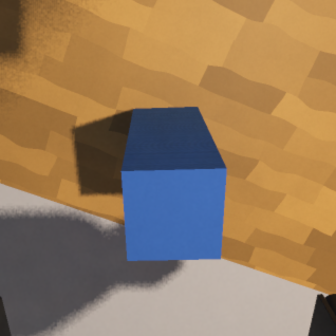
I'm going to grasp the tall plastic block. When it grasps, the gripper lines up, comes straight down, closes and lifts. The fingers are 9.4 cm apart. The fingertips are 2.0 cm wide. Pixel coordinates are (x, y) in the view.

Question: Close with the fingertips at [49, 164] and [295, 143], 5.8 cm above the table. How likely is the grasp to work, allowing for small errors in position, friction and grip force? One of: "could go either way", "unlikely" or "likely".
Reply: likely
